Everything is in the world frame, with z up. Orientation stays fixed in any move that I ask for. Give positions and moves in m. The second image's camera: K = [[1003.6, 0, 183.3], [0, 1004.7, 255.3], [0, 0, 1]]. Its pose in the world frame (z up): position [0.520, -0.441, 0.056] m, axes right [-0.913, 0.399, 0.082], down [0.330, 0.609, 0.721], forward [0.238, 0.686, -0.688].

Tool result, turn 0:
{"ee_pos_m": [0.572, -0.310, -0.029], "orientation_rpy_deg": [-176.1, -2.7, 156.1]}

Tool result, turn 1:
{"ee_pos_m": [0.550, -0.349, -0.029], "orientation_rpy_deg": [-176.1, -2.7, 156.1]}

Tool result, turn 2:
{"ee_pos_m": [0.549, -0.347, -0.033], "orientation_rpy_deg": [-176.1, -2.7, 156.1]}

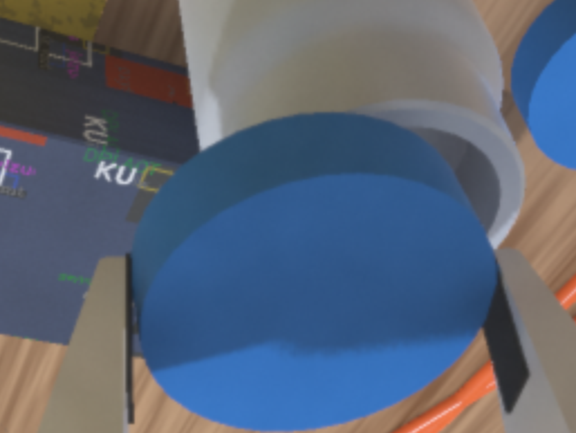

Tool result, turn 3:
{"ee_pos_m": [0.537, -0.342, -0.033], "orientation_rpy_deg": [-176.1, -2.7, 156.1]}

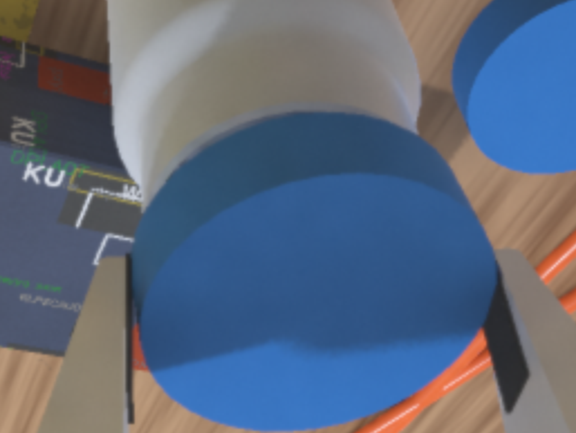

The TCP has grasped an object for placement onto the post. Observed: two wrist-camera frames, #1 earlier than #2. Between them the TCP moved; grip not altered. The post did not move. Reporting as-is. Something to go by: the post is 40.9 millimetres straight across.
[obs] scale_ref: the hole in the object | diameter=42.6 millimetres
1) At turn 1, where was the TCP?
[0.550, -0.349, -0.029]

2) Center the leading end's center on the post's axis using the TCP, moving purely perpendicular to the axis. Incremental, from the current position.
[0.000, 0.000, 0.000]
